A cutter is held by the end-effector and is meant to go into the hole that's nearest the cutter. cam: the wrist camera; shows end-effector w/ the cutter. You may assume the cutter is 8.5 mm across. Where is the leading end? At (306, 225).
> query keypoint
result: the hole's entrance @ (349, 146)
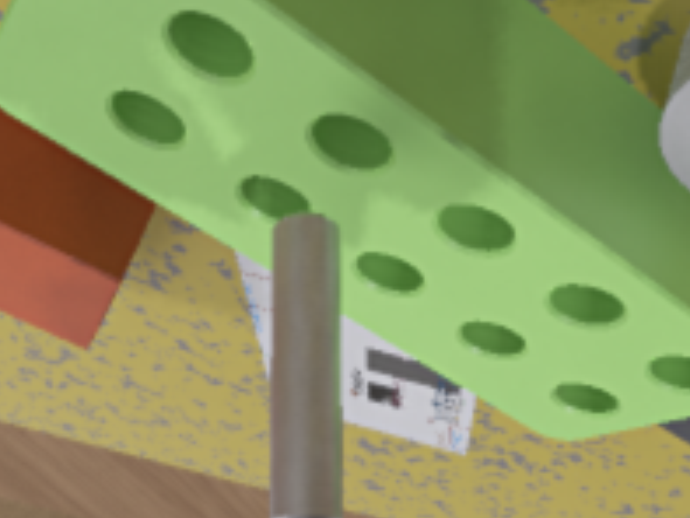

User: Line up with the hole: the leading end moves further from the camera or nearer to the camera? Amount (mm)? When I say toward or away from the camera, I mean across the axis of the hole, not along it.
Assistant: Nearer, 1 mm
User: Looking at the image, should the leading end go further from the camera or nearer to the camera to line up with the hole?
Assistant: Nearer
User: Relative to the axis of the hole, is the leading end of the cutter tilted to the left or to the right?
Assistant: Left
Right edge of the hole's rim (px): (388, 162)
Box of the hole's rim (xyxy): [310, 117, 390, 173]
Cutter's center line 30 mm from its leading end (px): (306, 460)
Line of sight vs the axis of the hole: 55 degrees
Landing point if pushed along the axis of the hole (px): (336, 147)
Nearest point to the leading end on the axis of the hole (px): (319, 224)
